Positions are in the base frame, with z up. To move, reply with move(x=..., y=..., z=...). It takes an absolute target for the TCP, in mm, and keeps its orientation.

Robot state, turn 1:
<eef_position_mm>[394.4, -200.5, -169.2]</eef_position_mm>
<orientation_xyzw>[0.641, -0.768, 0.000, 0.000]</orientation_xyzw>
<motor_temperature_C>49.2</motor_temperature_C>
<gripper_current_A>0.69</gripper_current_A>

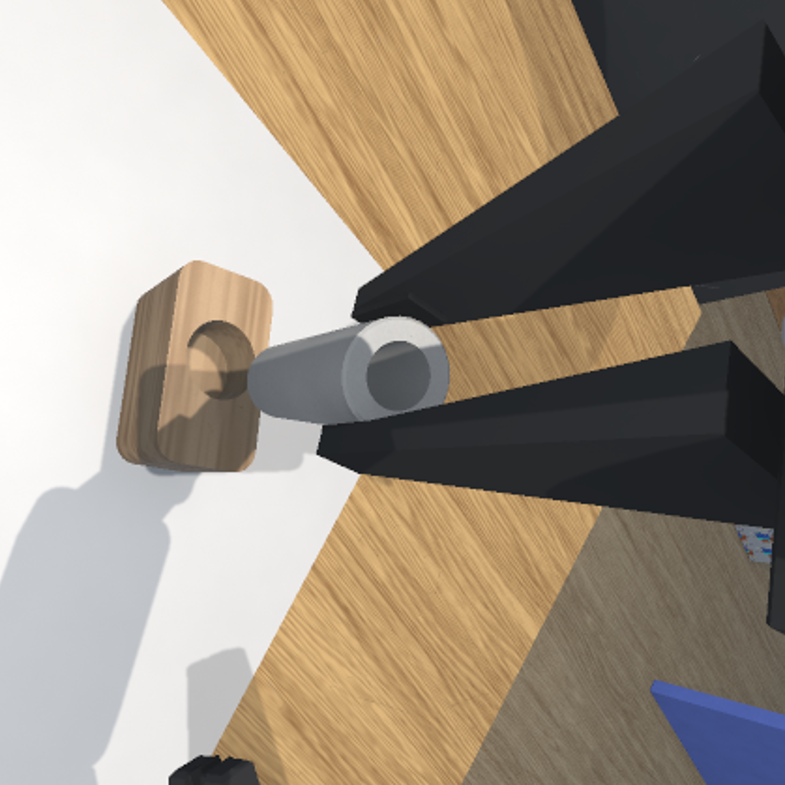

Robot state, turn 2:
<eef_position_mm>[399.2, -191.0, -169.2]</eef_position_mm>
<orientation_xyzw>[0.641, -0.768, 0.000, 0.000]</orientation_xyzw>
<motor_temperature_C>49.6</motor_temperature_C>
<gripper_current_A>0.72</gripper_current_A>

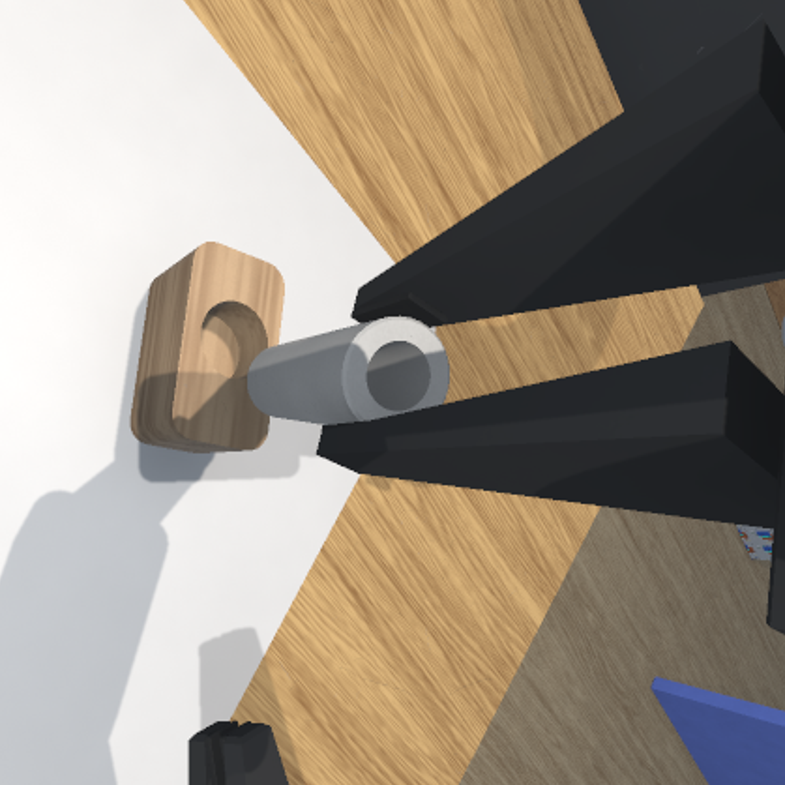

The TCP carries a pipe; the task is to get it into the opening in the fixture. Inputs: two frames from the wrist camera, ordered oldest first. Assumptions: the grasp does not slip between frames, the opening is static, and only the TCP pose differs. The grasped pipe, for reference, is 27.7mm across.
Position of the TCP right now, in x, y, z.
[399.2, -191.0, -169.2]
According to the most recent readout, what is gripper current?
0.72 A
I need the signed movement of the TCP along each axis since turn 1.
[4.8, 9.5, 0.0]
